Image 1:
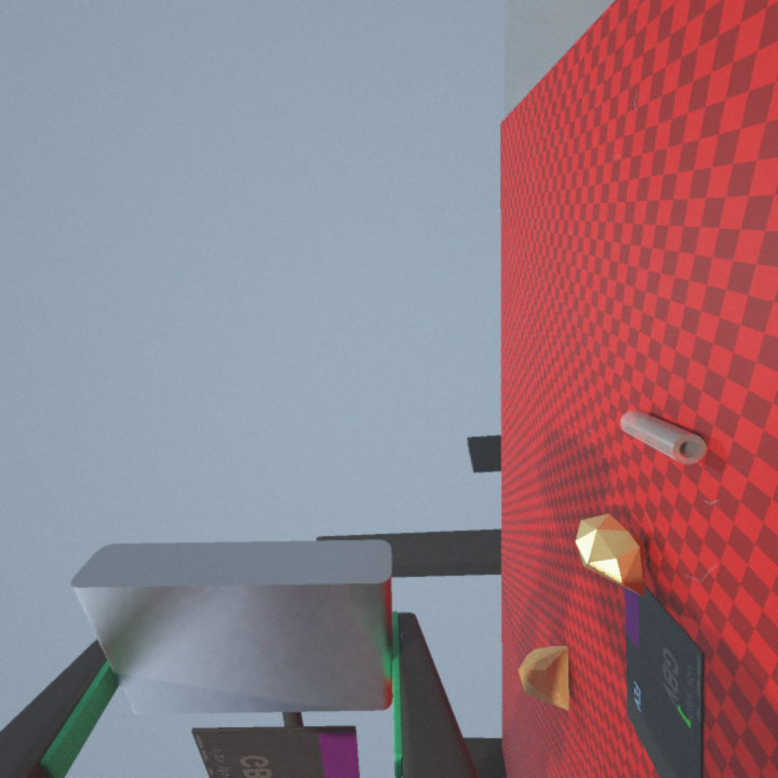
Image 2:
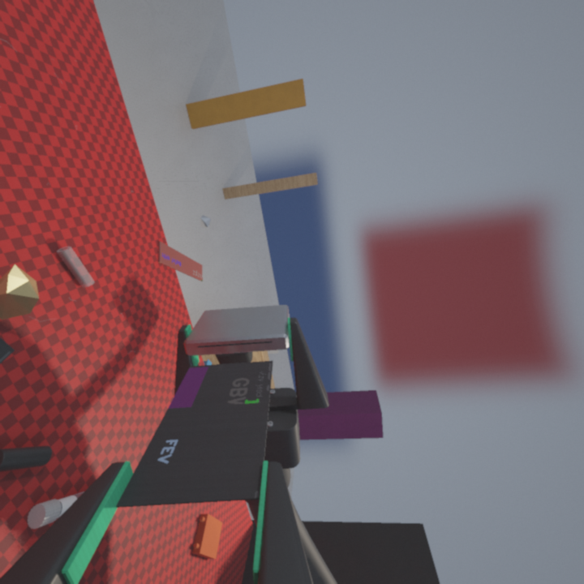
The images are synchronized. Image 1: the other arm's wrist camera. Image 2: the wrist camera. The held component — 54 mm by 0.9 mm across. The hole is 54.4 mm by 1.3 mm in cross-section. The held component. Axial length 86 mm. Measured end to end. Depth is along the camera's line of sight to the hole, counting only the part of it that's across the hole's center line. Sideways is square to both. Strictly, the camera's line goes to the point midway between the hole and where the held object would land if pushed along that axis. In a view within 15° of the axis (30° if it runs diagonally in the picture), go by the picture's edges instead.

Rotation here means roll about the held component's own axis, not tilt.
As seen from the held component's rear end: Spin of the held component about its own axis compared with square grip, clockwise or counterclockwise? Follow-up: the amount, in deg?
counterclockwise, 5 deg
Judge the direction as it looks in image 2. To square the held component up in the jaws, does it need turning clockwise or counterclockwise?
clockwise
